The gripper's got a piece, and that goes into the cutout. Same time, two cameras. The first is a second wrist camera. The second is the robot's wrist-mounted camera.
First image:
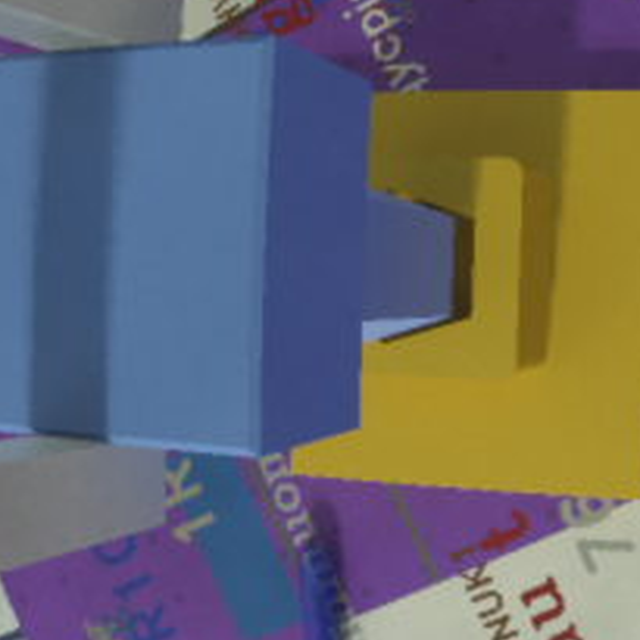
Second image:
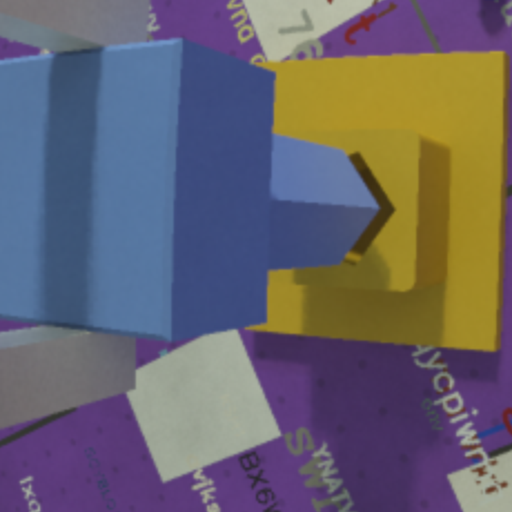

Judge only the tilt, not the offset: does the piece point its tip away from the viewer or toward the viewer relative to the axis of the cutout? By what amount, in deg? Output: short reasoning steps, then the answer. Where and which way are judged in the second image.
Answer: If it were straight, the piece would be seen about 25° from end-on
It's seen about 25° from end-on
Its tail end leans 25 - 25 = 0°
Answer: 0°
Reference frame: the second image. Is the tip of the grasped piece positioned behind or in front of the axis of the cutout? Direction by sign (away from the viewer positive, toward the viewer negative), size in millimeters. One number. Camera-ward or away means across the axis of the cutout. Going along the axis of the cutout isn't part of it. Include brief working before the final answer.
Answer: The second image: tip at [325, 207], cutout at [339, 208]
The first image: tip at [390, 265], cutout at [408, 266]
Let g be the gap along the axis, d the offset away from the second image's camera, and s the offset downward in the second image
s ≈ -0.1 mm
In the second image it looks 3.7 mm out along the axis: 0.41 g + 0.91 d = 3.7
In the first image it looks 3.6 mm out along the axis: 0.32 g - 0.95 d + 0.02 s = 3.6
Solving: g = 10.0 mm, d = -0.4 mm
Answer: -0.4
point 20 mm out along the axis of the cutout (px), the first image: [374, 263]
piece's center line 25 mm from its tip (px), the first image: [340, 261]
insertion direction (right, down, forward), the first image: [0.20, -0.01, 0.98]
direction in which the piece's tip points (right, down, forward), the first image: [0.21, -0.01, 0.98]
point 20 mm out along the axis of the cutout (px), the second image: [307, 206]
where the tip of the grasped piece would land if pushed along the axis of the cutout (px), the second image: [341, 208]
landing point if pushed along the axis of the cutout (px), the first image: [406, 267]
